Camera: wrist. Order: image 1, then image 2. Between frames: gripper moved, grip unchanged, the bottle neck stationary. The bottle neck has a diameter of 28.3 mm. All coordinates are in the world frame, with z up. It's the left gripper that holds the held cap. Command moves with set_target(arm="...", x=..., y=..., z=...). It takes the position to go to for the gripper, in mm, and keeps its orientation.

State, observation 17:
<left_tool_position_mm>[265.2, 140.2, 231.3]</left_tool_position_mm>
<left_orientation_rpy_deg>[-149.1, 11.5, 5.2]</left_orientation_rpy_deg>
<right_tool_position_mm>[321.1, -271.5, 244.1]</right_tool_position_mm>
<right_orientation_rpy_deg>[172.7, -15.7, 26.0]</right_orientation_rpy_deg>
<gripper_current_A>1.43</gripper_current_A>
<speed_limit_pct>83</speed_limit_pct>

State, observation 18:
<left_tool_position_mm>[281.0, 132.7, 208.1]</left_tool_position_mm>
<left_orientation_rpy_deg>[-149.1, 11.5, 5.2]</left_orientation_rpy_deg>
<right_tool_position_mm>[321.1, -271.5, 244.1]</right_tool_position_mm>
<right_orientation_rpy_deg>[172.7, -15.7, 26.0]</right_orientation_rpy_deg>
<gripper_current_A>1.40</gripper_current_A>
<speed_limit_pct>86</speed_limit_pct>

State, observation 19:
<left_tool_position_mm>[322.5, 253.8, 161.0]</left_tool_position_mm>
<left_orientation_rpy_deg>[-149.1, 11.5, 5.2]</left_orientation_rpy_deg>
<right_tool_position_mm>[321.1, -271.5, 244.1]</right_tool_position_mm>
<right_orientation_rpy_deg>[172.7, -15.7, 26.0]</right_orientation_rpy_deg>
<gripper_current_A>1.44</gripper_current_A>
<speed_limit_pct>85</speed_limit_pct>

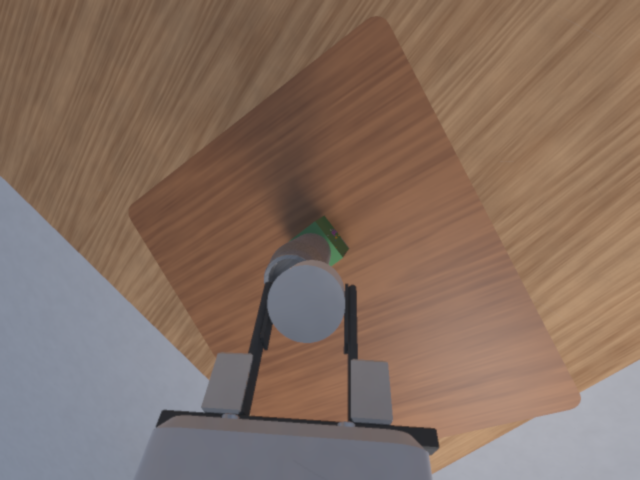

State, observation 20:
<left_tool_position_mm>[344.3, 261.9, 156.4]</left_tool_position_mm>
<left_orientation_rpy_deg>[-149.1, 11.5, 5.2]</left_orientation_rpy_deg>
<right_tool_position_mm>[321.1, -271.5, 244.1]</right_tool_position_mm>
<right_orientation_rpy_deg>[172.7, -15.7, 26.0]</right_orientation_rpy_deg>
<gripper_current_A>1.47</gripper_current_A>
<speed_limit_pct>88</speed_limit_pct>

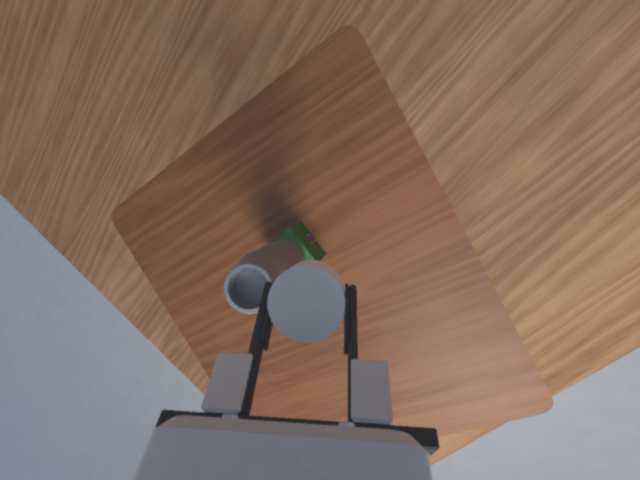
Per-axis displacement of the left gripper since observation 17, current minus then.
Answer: [79.1, 121.7, -74.9]
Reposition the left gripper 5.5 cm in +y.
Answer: set_target(arm="left", x=344.3, y=316.9, z=156.4)
